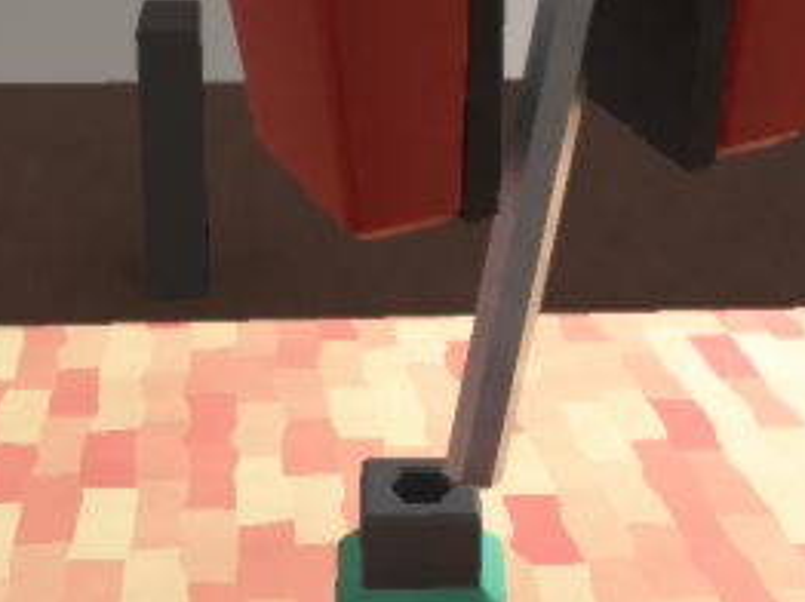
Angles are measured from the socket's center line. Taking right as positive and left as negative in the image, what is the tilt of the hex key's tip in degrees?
-10°
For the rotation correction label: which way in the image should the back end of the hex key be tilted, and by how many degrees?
Left, 10°
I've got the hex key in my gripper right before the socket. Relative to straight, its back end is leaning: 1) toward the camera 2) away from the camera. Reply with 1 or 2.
2
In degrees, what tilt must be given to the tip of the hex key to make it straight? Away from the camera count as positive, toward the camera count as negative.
+16°
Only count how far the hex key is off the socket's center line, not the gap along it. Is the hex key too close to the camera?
Yes.
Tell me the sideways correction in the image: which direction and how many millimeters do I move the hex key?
Left, 2.8 mm
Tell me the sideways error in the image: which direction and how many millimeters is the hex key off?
Right, 2.8 mm
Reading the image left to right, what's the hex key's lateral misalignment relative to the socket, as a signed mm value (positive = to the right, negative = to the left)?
+2.8 mm
